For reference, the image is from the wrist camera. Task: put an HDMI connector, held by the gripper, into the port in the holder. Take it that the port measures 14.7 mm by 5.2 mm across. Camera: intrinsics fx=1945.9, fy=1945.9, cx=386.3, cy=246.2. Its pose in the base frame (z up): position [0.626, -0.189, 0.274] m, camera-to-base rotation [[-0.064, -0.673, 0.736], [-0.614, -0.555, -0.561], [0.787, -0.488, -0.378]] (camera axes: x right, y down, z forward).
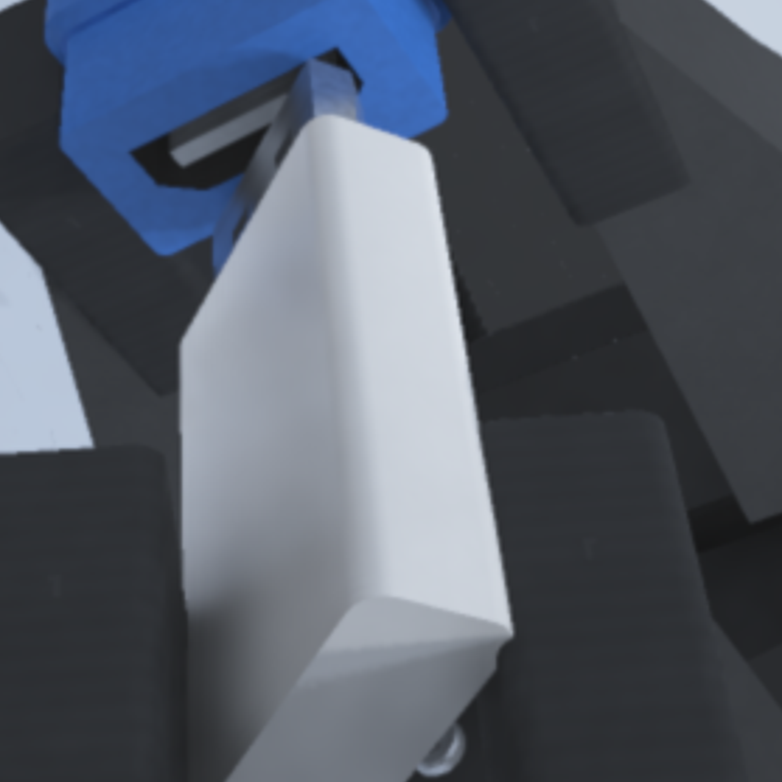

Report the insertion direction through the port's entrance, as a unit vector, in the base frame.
[1.00, 0.00, -0.01]
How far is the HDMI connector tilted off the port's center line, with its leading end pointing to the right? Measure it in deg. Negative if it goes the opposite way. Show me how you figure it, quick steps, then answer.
Leading end at (293, 155)
30 mm back along its center line: (325, 531)
If it were straight, that would be at (316, 545)
The difference has a component of 9.6 px to the right
At about 20.59 px/mm, that's 9.6 / 20.59 = 0.5 mm
Its rear end leans asin(0.5 / 30) = 1° that way, so its leading end points to the left
Answer: -1
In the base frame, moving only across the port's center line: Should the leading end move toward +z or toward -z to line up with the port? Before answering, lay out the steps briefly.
Move to the right ≈ -2.3 mm, along [0.01, -0.62, 0.79]
Move further from the camera ≈ -1.2 mm, along [-0.01, -0.79, -0.62]
z: -2.3 × 0.79 + -1.2 × -0.62 = -1.1 mm
Answer: -z
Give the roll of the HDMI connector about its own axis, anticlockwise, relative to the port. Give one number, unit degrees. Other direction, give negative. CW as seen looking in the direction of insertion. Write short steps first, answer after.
Across its leading end, its midline runs from (258, 144) to (326, 167)
Matched to the port, that would run from (273, 130) to (312, 180)
So it's rolled about 34° anticlockwise
Answer: 34
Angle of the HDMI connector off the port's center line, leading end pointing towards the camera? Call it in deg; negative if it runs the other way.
-2
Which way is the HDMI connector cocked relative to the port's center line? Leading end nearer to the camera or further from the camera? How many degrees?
2° further
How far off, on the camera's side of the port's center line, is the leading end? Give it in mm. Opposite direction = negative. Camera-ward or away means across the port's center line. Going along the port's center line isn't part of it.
-1.2
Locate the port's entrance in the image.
(253, 128)
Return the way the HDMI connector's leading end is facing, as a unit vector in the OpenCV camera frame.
[-0.09, -0.64, 0.76]
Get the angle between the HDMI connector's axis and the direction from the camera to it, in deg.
37
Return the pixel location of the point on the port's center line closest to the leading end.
(254, 141)
